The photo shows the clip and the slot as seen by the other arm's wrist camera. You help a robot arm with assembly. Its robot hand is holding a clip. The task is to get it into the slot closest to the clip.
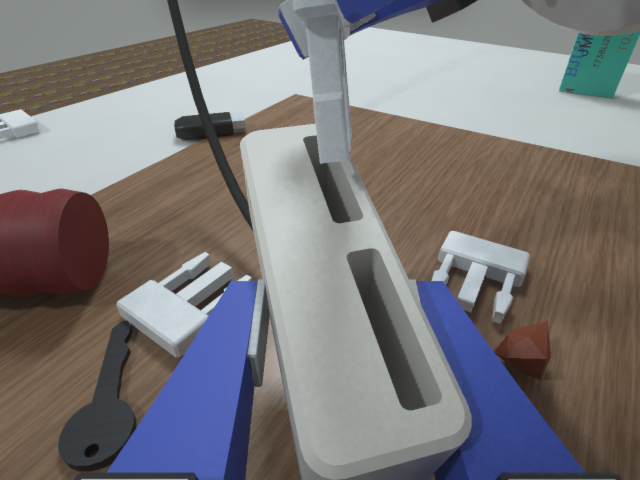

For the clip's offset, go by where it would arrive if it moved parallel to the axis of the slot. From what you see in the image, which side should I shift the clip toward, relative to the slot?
The left
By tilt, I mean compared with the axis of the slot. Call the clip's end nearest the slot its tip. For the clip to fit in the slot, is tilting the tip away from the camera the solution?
Yes
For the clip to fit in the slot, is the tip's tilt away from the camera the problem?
No
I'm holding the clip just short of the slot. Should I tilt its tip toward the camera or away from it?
Away from the camera.
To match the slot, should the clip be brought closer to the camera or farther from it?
Farther
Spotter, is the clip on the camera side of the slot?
Yes
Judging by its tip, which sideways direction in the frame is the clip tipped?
Right
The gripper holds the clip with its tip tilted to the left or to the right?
The tip is tilted to the right.
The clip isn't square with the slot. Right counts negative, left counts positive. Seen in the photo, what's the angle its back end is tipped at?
9°
